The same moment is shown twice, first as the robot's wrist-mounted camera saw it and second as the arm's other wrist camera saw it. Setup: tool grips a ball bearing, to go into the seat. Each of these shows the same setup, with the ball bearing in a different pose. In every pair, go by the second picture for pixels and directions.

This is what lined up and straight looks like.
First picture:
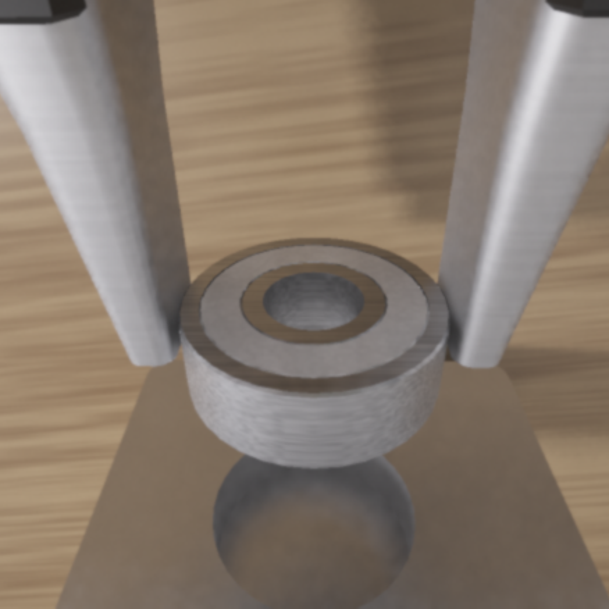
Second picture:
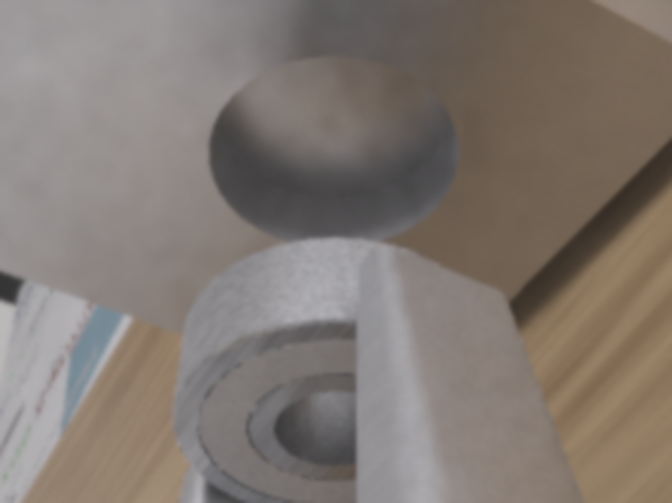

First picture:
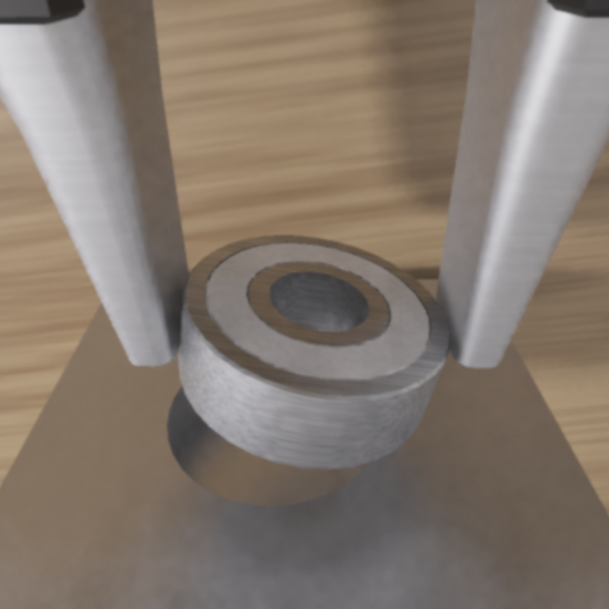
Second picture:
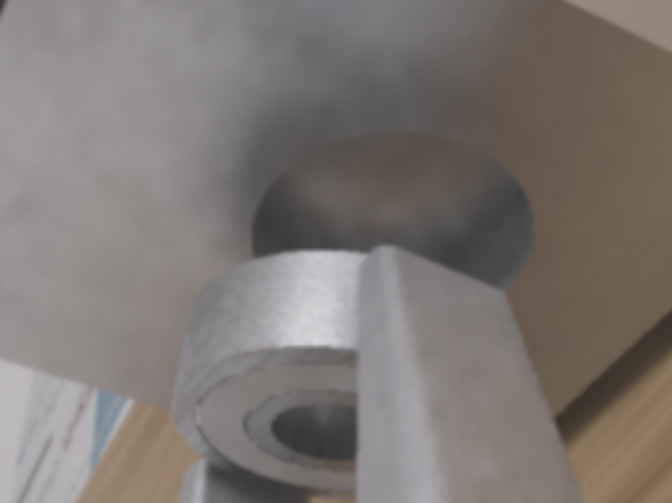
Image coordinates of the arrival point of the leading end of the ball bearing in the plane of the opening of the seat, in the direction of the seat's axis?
[339, 252]

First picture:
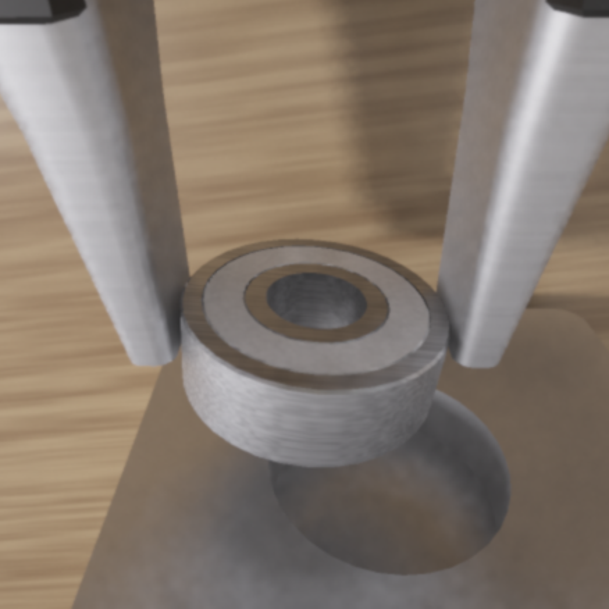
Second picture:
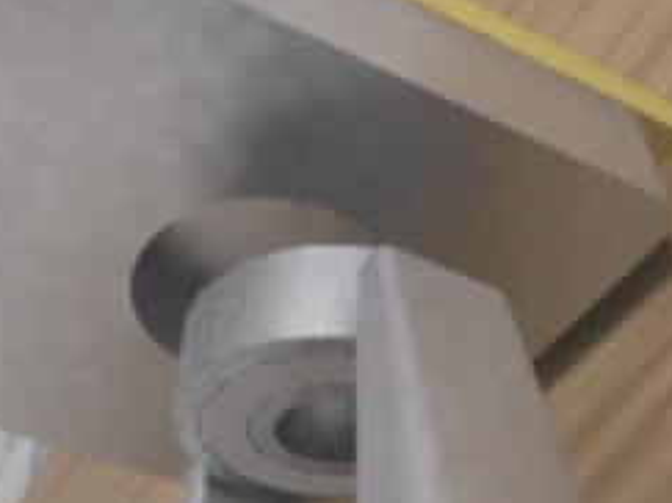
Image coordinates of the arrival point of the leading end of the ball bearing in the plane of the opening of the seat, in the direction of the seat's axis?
[334, 252]
